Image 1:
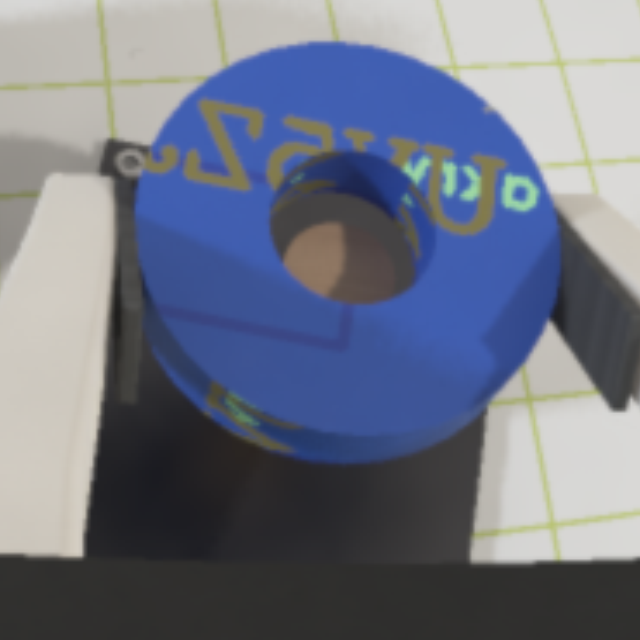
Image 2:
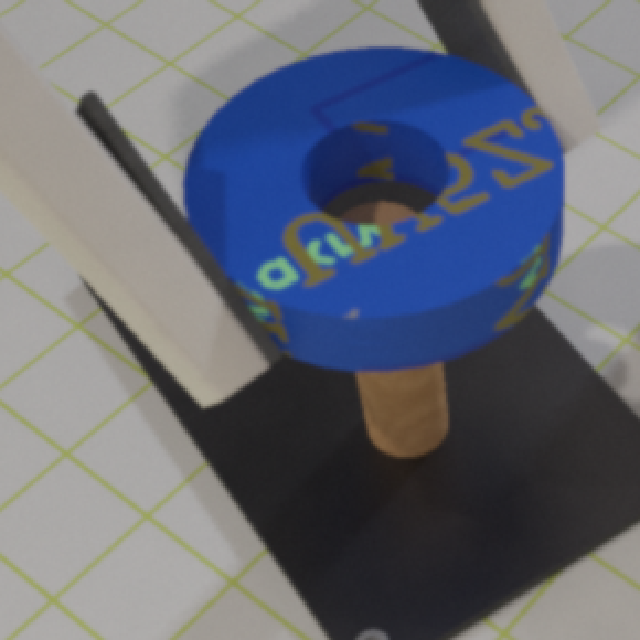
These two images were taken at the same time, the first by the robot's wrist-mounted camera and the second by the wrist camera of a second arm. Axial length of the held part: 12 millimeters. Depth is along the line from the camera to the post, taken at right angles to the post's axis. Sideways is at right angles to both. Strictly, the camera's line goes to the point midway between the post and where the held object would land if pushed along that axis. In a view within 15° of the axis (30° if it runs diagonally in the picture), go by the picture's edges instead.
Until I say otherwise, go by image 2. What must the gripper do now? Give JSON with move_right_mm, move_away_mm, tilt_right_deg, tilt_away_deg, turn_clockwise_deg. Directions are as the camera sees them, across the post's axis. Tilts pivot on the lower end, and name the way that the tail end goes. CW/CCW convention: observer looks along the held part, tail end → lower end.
{"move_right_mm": -1.1, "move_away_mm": 0.2, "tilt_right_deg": 0, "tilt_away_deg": 0, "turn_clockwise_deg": 0}
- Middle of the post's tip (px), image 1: (339, 274)
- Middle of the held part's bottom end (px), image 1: (335, 264)
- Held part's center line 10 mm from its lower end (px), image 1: (350, 232)
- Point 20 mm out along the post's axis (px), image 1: (370, 207)
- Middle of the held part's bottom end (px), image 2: (384, 231)
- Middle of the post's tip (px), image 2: (378, 238)
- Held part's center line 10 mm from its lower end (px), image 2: (377, 182)
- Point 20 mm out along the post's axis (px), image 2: (362, 137)
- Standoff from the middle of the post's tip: 1.5 mm
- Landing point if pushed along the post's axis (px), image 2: (385, 238)
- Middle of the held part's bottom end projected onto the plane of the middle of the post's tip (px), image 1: (333, 269)
